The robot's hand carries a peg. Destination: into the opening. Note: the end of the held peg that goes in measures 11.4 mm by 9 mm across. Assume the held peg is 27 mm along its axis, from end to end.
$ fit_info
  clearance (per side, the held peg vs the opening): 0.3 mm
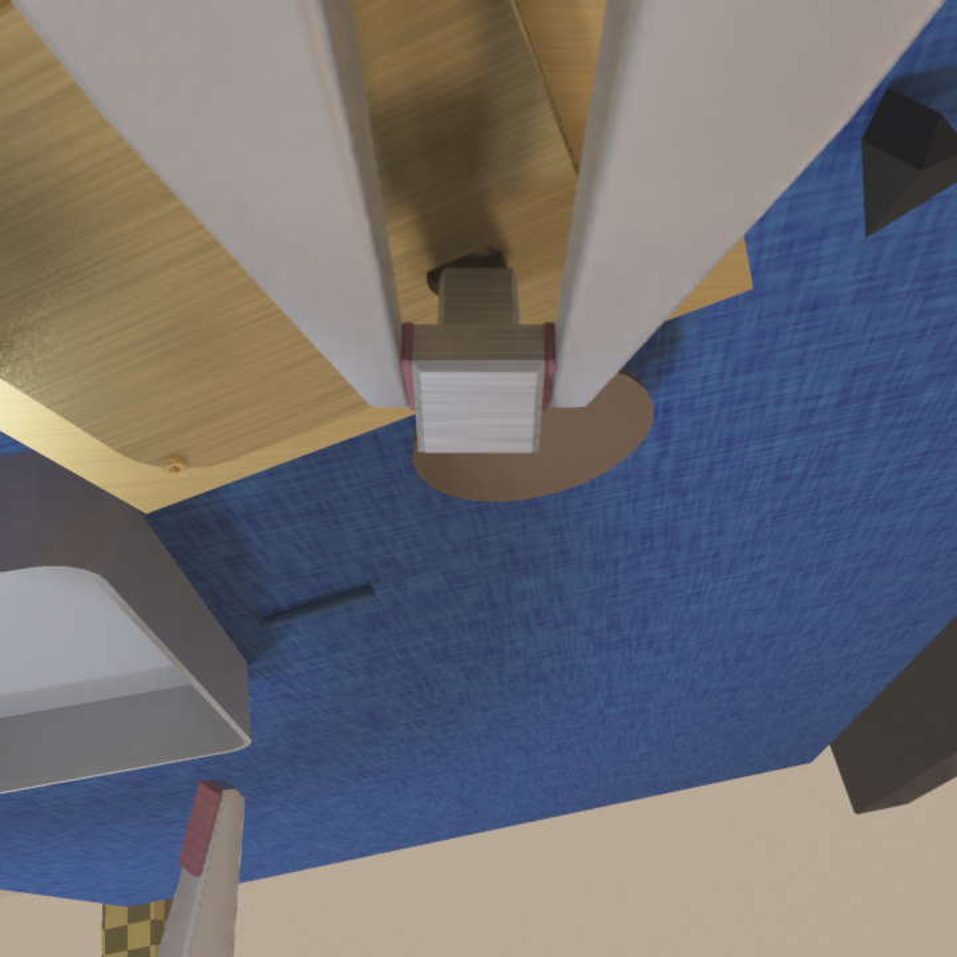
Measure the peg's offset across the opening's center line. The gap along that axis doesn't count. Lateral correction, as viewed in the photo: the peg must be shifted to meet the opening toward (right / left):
Left

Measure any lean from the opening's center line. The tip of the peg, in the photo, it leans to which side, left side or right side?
right

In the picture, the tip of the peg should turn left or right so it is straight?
left

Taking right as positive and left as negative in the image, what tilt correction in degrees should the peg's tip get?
-8°

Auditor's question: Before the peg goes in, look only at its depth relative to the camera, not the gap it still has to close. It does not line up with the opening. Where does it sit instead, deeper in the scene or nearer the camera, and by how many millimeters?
Deeper in the scene, 1.1 mm

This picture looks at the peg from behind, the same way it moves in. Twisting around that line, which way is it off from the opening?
Clockwise.

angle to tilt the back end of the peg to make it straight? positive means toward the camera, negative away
-14°

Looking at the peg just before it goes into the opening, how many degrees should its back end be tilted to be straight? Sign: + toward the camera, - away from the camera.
-14°
